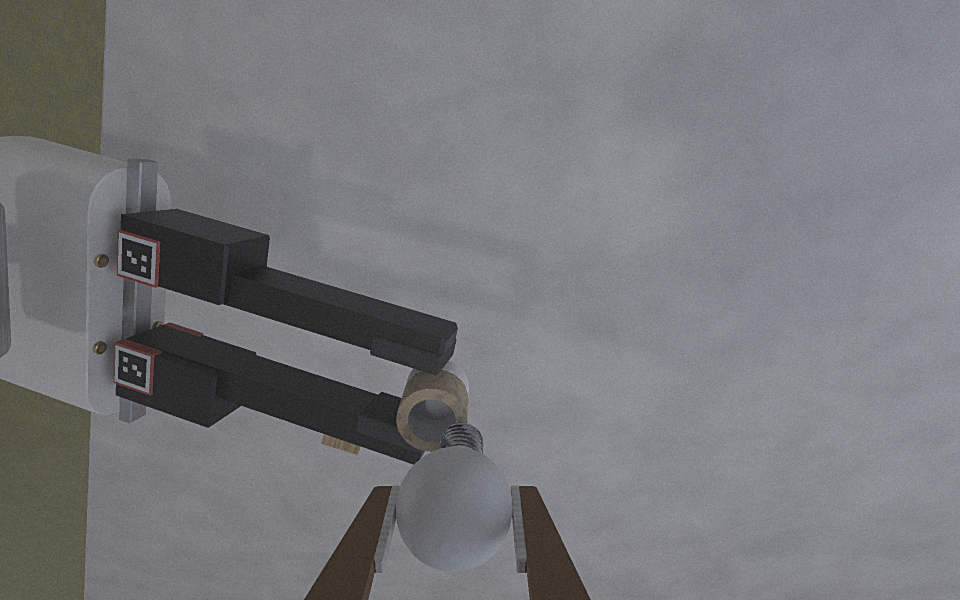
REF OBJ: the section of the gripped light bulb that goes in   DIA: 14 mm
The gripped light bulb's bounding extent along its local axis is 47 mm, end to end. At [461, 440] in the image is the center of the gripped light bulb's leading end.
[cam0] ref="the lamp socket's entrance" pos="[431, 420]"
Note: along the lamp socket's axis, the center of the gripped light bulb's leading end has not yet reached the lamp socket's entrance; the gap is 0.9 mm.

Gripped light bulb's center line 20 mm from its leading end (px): [457, 478]
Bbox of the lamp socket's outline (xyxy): [407, 399, 455, 441]
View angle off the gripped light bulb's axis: 32°
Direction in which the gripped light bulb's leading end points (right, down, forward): [0.03, -0.30, 0.95]
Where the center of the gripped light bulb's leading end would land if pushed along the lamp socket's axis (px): [462, 438]

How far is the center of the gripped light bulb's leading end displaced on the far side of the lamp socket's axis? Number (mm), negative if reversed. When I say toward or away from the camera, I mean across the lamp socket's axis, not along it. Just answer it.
5.3

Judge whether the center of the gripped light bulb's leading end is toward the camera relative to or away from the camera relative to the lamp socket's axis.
Away

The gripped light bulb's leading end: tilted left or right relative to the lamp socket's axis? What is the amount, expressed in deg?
Right, 2°

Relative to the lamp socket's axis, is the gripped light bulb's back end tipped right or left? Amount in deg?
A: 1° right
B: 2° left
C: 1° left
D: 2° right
B

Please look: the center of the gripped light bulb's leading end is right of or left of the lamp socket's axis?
Right

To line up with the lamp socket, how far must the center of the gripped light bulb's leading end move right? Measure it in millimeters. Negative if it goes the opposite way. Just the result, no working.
-10.2
